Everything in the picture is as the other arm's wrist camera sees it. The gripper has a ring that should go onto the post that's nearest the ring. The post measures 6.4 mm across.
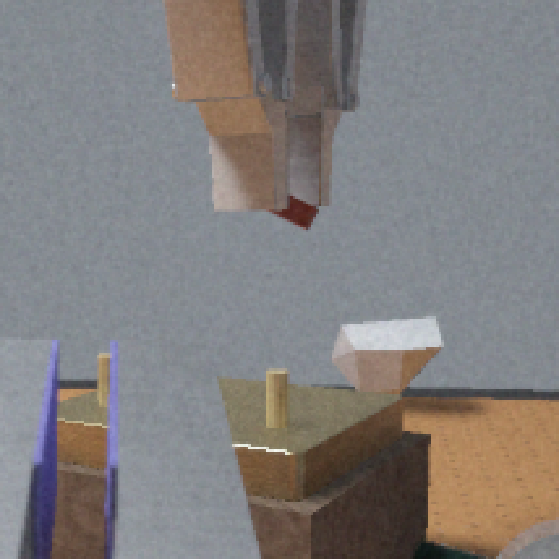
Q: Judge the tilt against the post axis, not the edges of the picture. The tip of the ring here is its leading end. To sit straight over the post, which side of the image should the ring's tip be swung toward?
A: Right

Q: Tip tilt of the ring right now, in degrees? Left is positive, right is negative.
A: +27°

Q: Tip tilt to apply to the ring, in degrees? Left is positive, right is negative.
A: -27°

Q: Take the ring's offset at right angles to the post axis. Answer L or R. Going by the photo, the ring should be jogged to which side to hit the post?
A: R

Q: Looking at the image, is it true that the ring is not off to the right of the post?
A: Yes

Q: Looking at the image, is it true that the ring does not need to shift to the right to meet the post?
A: No
